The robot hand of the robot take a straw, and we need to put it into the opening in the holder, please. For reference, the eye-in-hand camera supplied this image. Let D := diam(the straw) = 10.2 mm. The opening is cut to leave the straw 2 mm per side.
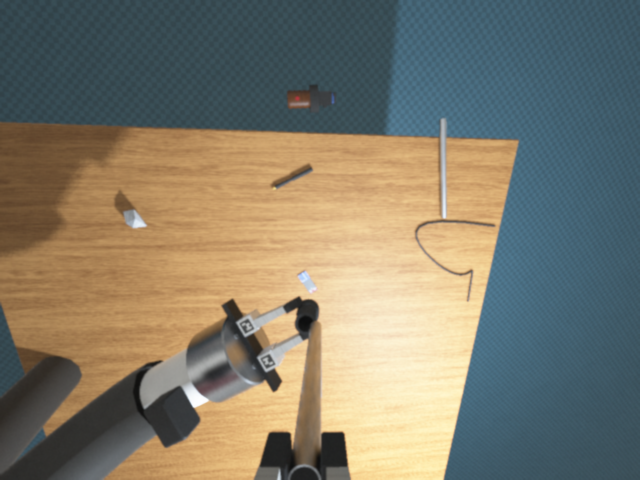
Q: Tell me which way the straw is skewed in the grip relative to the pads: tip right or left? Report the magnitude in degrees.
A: 0 degrees
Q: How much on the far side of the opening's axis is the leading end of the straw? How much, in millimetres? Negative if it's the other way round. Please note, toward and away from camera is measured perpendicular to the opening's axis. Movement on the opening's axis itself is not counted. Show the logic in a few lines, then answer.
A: Tip at (316, 327), opening at (305, 323)
Gap along the axis ≈ 1.0 mm
Pushed straight in, it lands at (316, 326)
Its miss has a component of 1.3 px away from the camera
Scale that way ≈ 1.17 px/mm
Offset = 1.3 / 1.17 = 1.1 mm
Final answer: 1.1
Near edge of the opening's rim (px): (306, 315)
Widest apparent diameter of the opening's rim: 17 px
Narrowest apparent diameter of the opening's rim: 16 px
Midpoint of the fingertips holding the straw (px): (306, 449)
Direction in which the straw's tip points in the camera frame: [0.02, 0.00, 1.00]
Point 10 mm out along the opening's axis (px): (305, 327)
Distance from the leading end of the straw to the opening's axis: 9.2 mm
